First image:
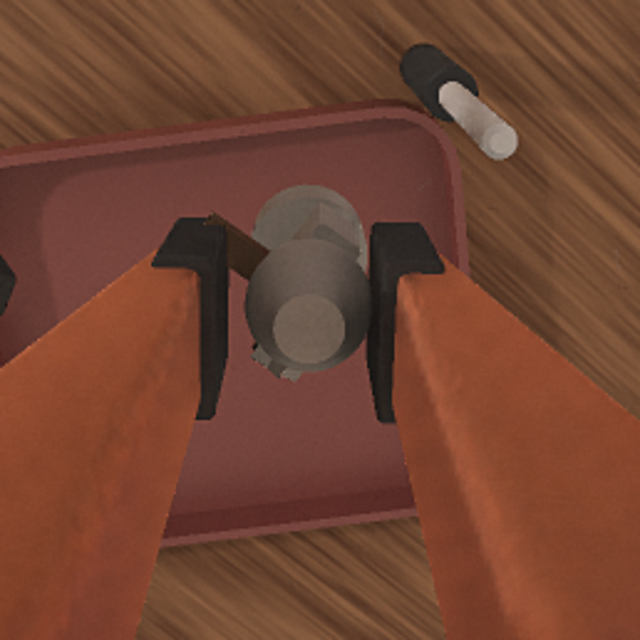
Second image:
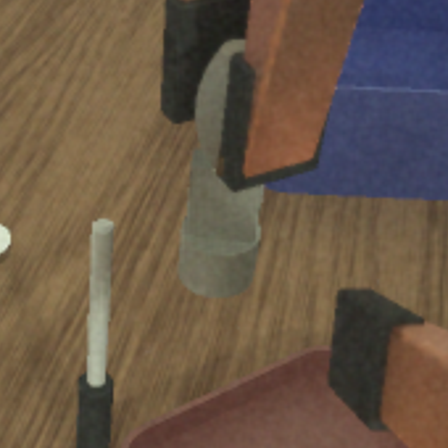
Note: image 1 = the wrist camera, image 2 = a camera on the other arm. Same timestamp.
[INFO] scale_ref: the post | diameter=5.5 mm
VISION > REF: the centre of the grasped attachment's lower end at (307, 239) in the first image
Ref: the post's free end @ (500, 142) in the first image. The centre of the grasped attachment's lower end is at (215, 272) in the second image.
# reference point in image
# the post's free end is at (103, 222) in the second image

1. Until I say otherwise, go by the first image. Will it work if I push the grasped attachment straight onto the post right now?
Not yet. Swing the grasped attachment's tail end 3° toward the bottom of the picture, pivoting on its leading end. Move the grasped attachment 30 mm right and 15 mm toward the top of the picture. Then push it straight on.
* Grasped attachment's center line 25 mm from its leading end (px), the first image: (308, 274)
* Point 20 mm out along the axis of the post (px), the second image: (106, 151)
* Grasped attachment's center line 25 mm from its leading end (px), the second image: (227, 182)
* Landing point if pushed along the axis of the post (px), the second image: (214, 281)
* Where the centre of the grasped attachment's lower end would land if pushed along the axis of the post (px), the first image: (307, 236)
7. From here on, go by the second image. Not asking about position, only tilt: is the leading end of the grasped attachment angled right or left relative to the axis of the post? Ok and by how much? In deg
2° right
